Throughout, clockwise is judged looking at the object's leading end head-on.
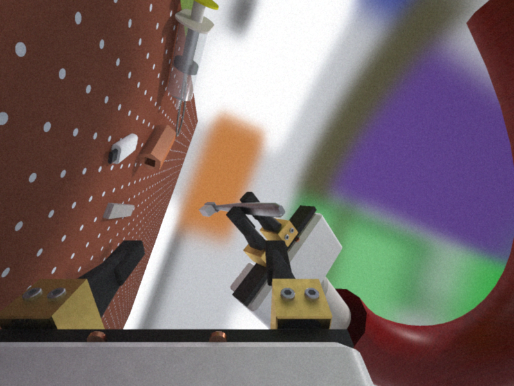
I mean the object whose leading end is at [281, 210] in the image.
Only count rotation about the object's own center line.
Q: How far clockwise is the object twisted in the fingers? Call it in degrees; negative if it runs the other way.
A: 9

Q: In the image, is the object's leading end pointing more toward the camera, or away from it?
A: toward
